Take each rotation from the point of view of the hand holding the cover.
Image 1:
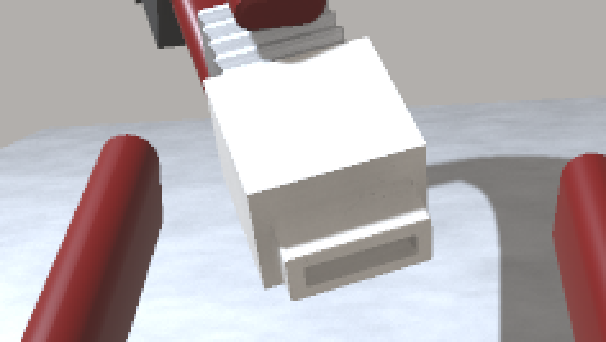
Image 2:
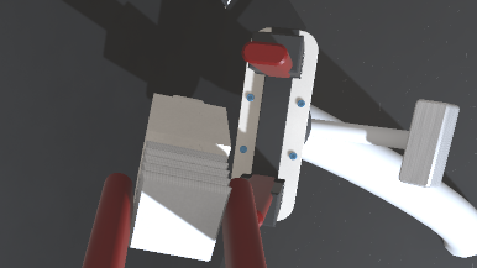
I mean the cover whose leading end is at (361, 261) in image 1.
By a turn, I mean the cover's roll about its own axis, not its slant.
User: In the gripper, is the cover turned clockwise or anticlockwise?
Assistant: clockwise
